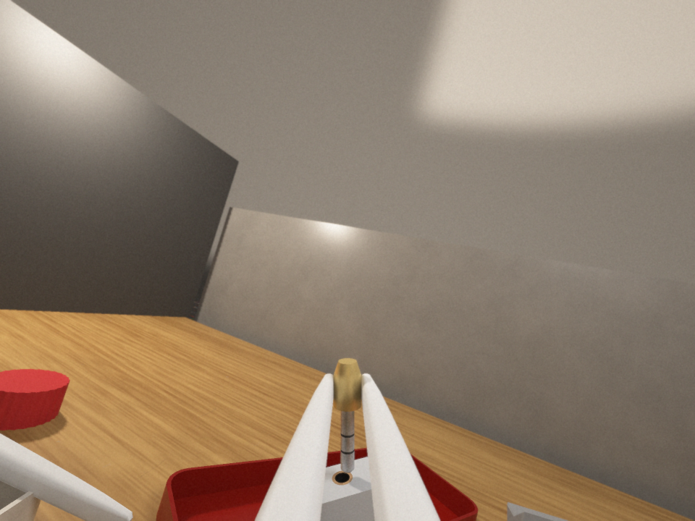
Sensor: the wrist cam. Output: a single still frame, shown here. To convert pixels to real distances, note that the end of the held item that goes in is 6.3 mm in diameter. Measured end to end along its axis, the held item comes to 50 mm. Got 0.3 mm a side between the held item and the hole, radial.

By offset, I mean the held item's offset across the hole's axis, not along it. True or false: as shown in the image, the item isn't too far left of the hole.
True
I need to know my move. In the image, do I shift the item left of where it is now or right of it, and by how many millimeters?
Left of it, 3 mm
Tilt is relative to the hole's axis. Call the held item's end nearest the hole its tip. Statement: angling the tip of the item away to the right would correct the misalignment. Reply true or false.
true
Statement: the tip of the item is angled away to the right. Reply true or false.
false
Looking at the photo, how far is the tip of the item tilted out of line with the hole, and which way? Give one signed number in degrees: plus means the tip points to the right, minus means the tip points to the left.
-4°
